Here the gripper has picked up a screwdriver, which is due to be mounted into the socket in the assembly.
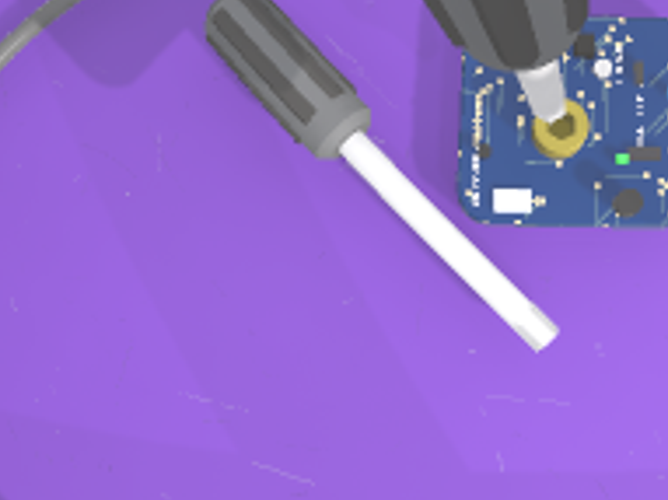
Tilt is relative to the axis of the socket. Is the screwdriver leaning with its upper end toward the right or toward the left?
Its upper end is leaning toward the left.

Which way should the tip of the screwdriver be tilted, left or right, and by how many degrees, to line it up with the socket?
Left, 8 degrees

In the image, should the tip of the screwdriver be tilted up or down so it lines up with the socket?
down

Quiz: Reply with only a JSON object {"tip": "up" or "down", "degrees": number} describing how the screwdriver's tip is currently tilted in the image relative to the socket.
{"tip": "up", "degrees": 2}

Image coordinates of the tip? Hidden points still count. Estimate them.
(549, 106)

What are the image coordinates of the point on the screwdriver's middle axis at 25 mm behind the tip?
(542, 85)

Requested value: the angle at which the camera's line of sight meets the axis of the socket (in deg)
13

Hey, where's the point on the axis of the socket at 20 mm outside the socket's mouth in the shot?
(568, 108)

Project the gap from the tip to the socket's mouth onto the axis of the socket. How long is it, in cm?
Hard to tell when looking along the axis: probably 0.40 to 2.80 cm. A side view would settle it.

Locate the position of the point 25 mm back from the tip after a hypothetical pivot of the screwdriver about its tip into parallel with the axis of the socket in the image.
(558, 81)

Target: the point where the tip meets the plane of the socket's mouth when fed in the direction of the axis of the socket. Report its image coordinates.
(544, 123)
